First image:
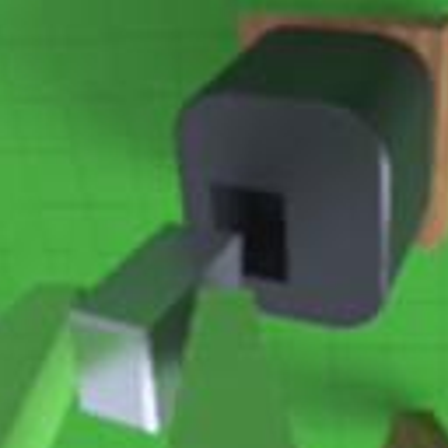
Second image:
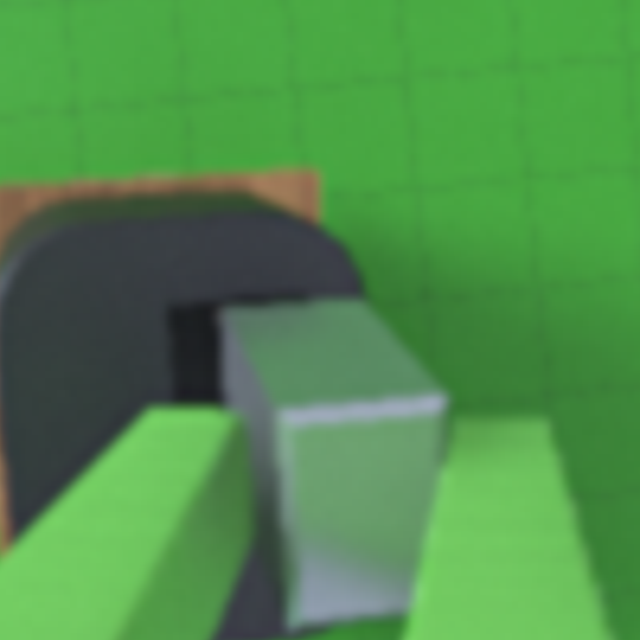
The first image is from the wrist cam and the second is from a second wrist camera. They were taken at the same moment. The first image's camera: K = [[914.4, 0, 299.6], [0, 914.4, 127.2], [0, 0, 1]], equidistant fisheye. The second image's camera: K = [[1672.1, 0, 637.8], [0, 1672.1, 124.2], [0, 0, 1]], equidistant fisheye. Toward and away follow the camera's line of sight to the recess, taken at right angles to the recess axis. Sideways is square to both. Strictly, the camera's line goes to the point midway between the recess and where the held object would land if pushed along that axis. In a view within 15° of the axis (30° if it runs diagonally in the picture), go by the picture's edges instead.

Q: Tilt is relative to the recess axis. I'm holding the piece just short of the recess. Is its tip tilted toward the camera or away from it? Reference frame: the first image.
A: Away from the camera.
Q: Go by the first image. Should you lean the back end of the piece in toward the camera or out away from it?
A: away
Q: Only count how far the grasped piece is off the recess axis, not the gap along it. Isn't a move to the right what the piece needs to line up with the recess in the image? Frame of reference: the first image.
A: Yes
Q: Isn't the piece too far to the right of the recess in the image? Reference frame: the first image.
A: No
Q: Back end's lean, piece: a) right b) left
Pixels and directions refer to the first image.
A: b
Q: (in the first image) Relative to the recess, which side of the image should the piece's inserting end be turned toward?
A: Left
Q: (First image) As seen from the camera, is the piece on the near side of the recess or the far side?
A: far
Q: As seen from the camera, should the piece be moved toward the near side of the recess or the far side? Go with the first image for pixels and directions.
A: near
